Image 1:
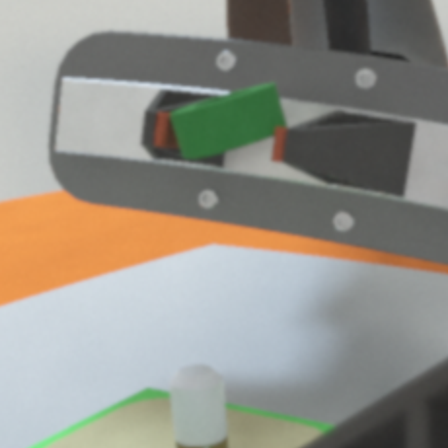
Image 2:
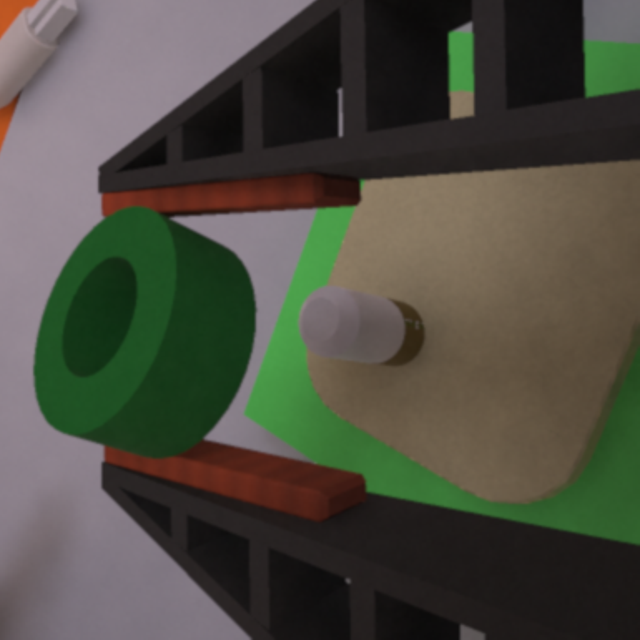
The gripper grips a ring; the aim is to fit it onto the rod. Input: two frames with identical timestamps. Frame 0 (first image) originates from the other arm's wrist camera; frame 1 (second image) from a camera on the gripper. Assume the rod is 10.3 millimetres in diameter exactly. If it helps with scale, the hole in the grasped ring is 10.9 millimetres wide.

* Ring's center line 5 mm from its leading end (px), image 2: x=134, y=329
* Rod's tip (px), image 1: x=195, y=369
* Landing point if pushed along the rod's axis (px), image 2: x=413, y=375
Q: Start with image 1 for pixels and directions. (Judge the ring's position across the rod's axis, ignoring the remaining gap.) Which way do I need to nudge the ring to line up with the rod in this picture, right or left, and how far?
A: Left, 11 mm
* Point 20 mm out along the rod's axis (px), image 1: x=186, y=266
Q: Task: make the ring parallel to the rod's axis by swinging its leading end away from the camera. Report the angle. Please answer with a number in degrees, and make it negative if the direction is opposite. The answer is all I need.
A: -2
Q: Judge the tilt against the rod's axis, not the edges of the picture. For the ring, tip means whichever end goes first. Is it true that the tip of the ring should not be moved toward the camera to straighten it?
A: No
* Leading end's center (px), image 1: x=235, y=142
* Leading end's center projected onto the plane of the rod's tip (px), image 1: x=248, y=346
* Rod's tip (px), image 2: x=319, y=319
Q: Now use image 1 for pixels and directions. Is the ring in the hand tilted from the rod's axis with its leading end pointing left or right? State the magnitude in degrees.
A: Right, 13°
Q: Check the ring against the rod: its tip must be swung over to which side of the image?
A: Left
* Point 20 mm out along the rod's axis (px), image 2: x=222, y=301
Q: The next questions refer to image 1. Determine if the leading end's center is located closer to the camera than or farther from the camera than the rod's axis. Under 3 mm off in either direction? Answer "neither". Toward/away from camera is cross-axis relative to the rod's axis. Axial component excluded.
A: Farther
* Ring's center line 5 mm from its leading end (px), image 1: x=228, y=117
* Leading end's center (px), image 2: x=176, y=346
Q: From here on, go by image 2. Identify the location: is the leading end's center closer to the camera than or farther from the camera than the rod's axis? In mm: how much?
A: Closer, 15 mm
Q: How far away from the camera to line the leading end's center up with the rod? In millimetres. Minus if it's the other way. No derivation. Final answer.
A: 15
